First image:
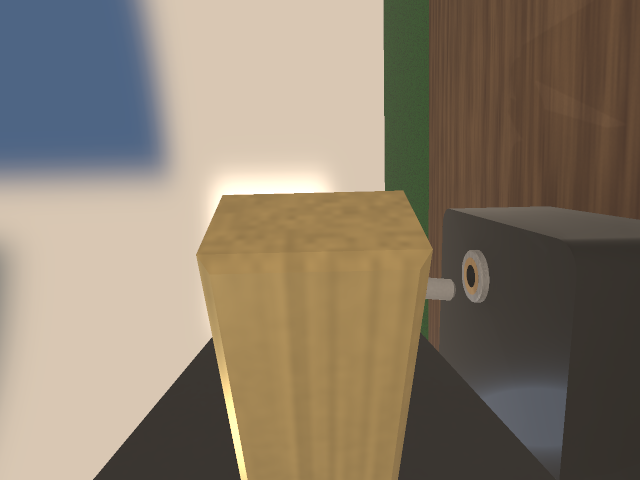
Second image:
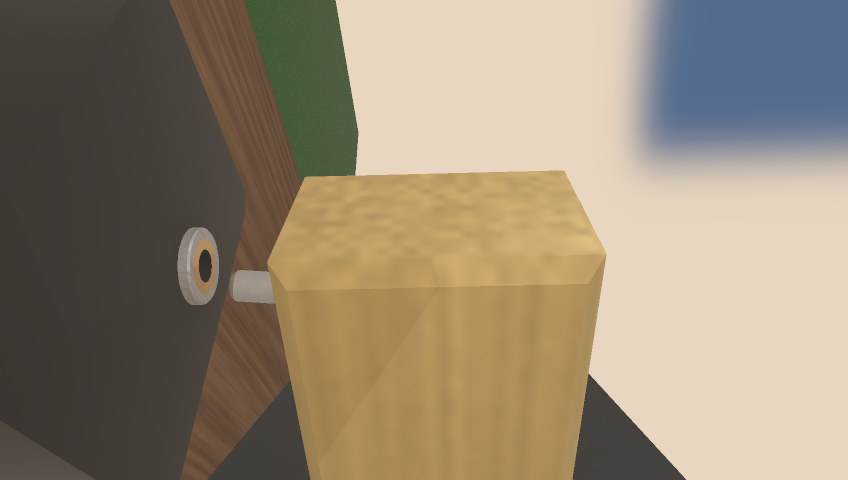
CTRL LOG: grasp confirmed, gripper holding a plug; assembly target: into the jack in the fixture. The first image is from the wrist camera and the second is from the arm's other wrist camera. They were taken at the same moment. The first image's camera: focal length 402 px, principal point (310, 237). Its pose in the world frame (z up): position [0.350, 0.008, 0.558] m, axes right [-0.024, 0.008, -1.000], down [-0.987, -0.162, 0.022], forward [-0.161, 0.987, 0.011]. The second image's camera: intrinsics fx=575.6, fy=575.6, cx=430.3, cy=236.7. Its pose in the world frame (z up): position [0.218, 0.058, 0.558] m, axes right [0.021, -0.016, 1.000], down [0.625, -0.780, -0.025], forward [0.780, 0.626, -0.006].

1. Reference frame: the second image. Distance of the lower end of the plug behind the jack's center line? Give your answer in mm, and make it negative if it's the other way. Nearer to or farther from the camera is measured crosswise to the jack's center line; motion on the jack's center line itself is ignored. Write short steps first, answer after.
The second image: tip at (232, 285), jack at (205, 266)
The first image: tip at (452, 290), jack at (470, 276)
Let g be the gap along the axis, d the offset away from the second image's camera, and s the offset downward in the second image
s ≈ 4.1 mm
In the second image it looks 5.1 mm out along the axis: 0.93 g + 0.37 d - 0.01 s = 5.1
In the first image it looks 4.1 mm across the axis (down is positive): -0.94 d - 0.34 s = 4.1
Solving: g = 7.9 mm, d = -5.8 mm
Answer: -5.8
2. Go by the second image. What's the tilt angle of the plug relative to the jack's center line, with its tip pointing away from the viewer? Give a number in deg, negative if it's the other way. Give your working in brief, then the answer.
Tip at (232, 285)
10 mm back along its center line: (282, 288)
If it were straight, that would be at (282, 283)
The difference has a component of 0.8 px away from the viewer
At about 1.32 px/mm, that's 0.8 / 1.32 = 0.6 mm
Its back end leans asin(0.6 / 10) = 3° that way, so its tip points toward the viewer
Answer: -3
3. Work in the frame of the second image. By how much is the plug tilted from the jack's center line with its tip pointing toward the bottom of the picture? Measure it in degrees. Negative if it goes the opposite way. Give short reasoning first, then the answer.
Tip at (232, 285)
10 mm back along its center line: (282, 288)
If it were straight, that would be at (282, 283)
The difference has a component of 4.7 px toward the bottom of the picture
At about 4.95 px/mm, that's 4.7 / 4.95 = 0.9 mm
Its back end leans asin(0.9 / 10) = 5° that way, so its tip points toward the top of the picture
Answer: -5
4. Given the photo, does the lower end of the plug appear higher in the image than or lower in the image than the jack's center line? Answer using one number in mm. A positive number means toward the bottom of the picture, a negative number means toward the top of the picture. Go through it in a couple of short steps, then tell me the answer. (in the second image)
Tip at (232, 285), jack at (205, 266)
Gap along the axis ≈ 7.9 mm
Pushed straight in, it lands at (193, 286)
Its miss has a component of 19.8 px toward the bottom of the picture
Scale that way ≈ 4.83 px/mm
Offset = 19.8 / 4.83 = 4.1 mm
Answer: +4.1
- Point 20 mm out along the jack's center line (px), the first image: (407, 277)
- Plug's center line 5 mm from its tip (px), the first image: (436, 288)
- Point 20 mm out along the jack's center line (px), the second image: (299, 263)
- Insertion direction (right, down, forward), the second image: [-1.00, 0.03, 0.01]
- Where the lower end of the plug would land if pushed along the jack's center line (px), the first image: (479, 289)
